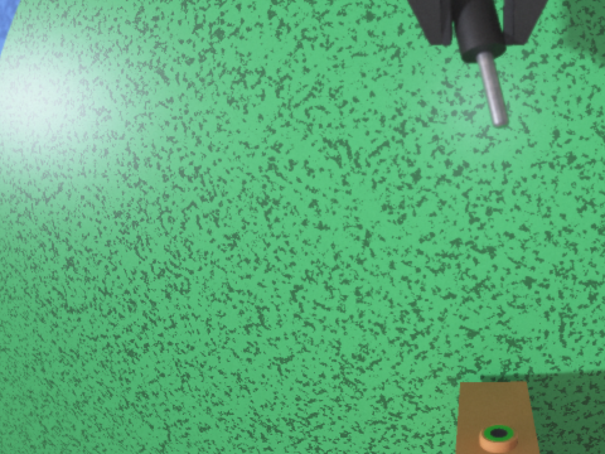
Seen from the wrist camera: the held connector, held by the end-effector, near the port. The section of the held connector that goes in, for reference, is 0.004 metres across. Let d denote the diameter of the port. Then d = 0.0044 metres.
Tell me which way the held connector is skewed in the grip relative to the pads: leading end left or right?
right
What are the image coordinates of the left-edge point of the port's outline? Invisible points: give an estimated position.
(490, 433)
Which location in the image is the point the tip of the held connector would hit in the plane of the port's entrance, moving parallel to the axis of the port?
(498, 433)
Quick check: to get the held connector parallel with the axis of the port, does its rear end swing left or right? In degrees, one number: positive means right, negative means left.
13.2
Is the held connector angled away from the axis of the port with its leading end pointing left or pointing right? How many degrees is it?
13.2° right
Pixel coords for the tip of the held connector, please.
(501, 126)
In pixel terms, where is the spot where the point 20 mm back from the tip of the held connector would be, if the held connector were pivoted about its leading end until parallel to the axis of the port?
(501, 37)
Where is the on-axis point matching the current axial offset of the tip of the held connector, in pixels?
(501, 126)
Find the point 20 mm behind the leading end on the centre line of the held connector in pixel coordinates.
(482, 46)
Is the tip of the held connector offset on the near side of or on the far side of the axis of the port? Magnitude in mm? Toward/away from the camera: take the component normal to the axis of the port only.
0.0 mm
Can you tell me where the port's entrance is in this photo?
(498, 433)
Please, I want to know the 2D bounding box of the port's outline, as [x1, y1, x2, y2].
[490, 428, 507, 438]
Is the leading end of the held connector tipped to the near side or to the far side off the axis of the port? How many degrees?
16.1° to the near side
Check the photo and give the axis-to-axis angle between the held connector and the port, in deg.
20.7
